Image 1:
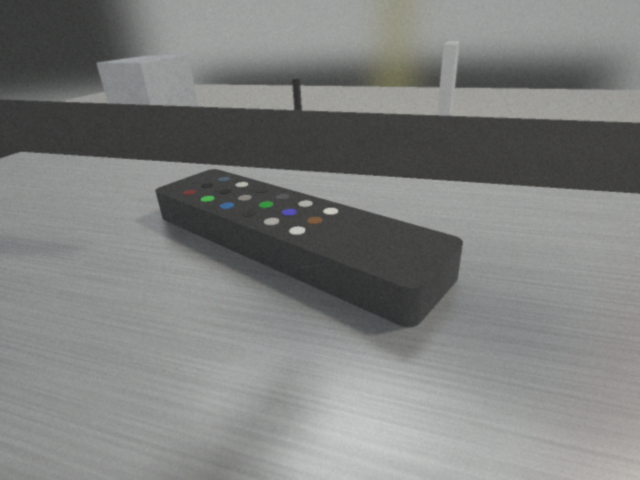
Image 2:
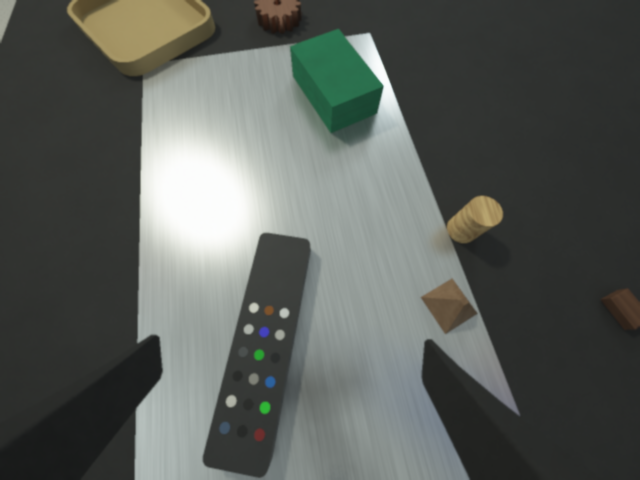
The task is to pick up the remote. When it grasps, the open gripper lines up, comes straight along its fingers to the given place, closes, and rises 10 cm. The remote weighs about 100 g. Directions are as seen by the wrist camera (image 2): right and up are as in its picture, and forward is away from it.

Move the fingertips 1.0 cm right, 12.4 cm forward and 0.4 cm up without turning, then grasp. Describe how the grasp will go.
A finger hits the remote on the way in.
